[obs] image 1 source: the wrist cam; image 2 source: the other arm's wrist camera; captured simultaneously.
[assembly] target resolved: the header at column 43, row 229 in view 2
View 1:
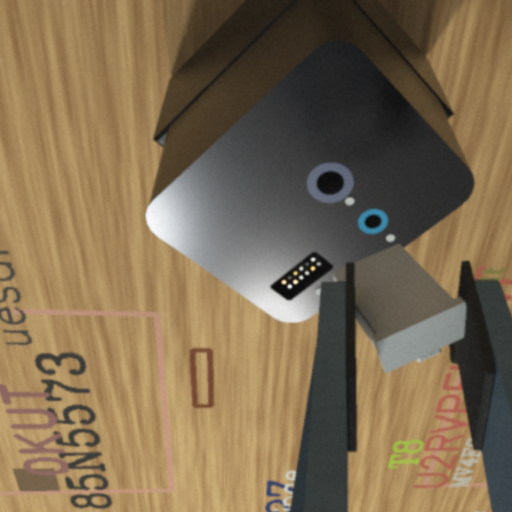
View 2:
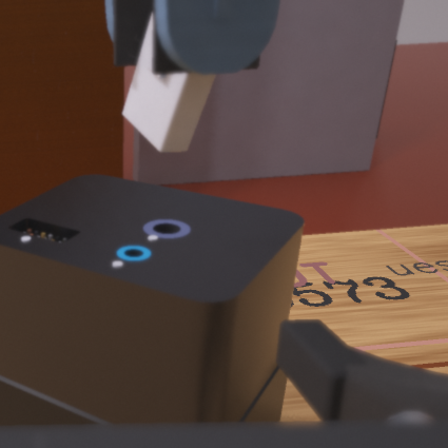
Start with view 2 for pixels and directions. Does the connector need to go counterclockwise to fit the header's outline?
Yes

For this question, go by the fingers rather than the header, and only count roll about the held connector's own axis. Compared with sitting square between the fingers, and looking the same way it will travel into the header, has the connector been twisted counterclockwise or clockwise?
counterclockwise

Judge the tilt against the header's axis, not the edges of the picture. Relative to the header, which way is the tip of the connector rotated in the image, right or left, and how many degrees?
Left, 14 degrees

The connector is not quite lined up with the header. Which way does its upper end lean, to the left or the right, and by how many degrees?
To the right, 14°

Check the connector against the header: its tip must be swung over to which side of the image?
Right

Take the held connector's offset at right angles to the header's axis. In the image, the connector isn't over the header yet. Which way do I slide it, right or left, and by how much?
Left, 23.0 mm

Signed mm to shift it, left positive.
23.0 mm

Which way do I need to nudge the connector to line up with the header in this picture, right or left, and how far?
Left, 23.0 mm

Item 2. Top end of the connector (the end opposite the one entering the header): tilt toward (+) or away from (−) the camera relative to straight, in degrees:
11°

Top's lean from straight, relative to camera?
11° toward the camera.

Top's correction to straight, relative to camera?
11° away from the camera.

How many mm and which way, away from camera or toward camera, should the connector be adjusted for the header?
7.9 mm away from the camera.

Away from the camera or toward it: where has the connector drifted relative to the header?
Toward it

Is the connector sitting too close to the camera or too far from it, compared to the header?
Too close
